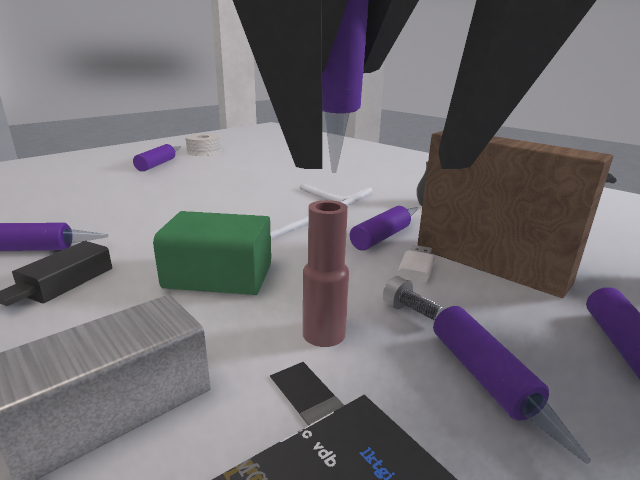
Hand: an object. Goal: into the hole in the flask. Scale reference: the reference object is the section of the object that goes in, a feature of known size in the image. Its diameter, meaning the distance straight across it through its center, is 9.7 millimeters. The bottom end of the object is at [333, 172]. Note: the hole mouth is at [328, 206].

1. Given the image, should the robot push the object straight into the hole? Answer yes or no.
No. Swing the object's top 5 deg farther from the camera, pivoting on its tip. Shift the object 2 mm left and 2 mm closer to the camera. Then push it straight in.
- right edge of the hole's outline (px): [340, 207]
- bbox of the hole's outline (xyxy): [315, 202, 340, 211]
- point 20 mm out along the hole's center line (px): [329, 157]
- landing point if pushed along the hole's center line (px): [332, 204]
